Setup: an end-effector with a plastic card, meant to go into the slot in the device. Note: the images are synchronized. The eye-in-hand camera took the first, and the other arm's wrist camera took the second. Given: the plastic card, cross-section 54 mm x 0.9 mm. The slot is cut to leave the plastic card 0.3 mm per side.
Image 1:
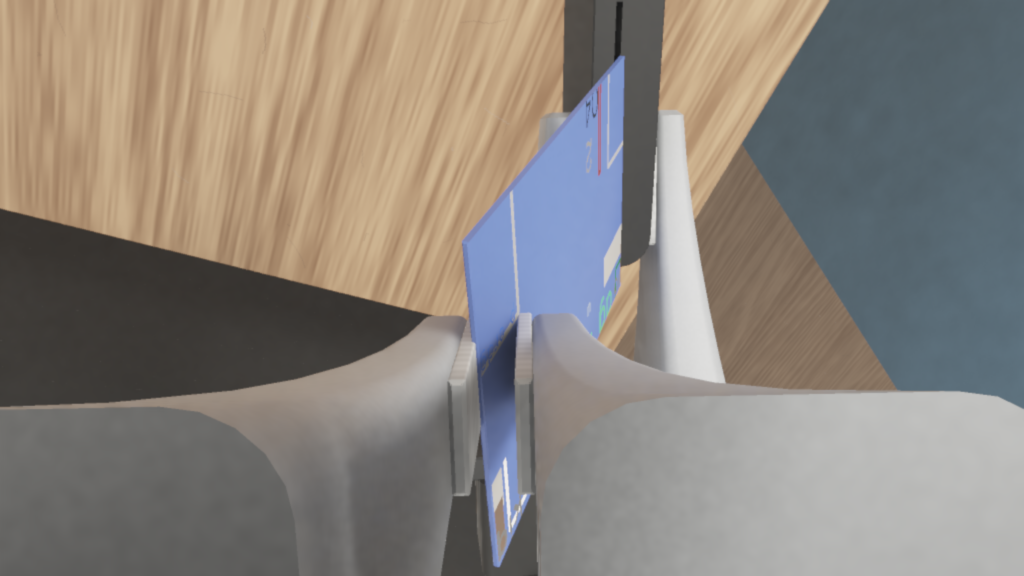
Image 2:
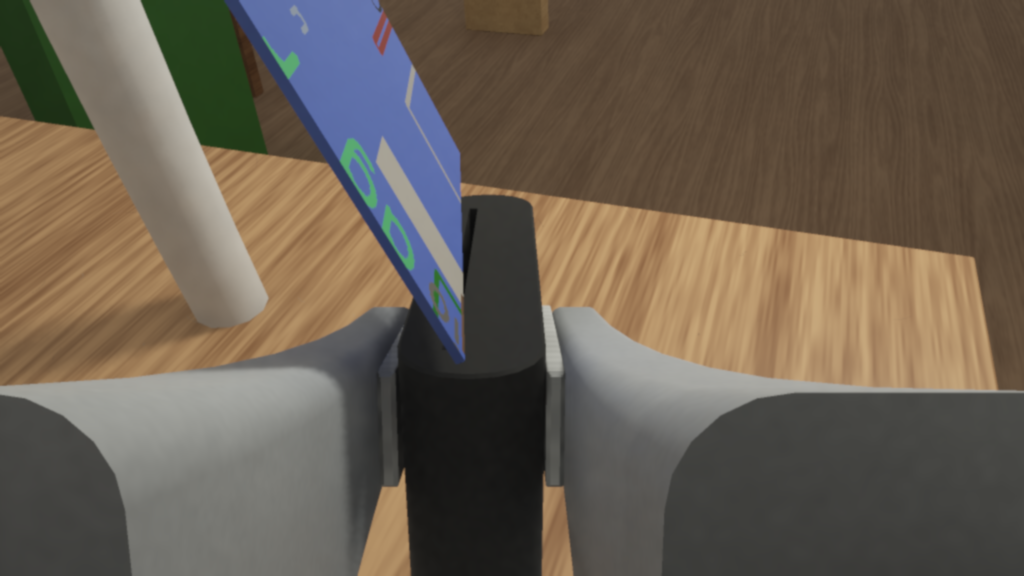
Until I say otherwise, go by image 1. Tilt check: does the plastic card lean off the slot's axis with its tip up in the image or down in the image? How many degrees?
up, 10°
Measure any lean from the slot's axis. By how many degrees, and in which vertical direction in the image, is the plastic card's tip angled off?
10° up
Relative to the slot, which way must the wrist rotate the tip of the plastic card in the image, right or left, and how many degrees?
Left, 25 degrees
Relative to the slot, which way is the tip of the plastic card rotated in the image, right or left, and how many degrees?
Right, 25 degrees
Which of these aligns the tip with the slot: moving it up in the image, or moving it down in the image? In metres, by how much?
up, 0.010 m
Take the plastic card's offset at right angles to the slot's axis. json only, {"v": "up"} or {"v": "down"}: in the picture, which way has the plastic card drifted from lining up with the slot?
{"v": "down"}
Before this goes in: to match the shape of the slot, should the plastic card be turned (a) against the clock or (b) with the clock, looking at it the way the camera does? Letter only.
b
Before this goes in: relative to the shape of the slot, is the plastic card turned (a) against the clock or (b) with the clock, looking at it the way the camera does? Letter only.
a
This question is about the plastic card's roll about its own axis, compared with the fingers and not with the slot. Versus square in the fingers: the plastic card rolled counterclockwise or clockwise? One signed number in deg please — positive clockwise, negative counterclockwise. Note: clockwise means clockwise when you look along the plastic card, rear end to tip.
-1
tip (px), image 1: (620, 179)
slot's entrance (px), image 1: (614, 130)
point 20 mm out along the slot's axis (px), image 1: (637, 147)
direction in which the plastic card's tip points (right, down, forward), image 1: [0.32, -0.49, 0.81]
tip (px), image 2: (459, 233)
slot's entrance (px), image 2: (464, 262)
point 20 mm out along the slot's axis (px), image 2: (460, 112)
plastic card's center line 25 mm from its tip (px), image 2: (350, 42)
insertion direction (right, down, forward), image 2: [0.00, 0.93, 0.36]
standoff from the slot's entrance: 0.007 m
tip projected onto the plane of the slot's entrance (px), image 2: (460, 287)
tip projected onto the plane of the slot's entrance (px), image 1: (612, 172)
